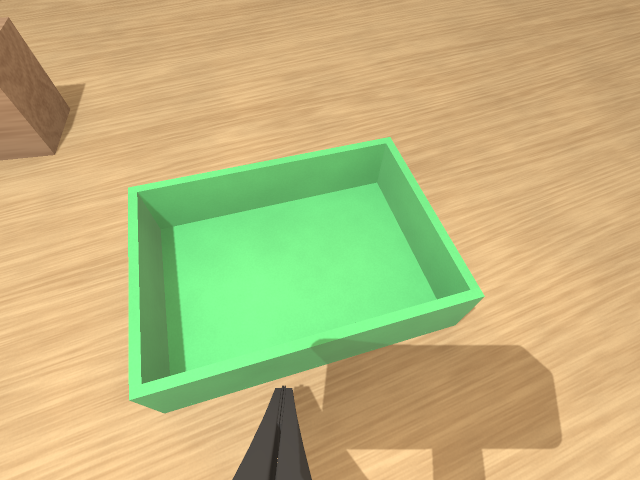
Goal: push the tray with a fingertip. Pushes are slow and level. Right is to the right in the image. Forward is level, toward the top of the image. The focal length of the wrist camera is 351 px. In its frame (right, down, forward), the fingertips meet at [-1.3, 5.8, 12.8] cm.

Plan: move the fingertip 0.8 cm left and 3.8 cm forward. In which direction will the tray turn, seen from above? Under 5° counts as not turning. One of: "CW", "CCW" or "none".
CW

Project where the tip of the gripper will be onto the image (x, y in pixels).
[270, 301]

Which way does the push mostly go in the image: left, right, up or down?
up
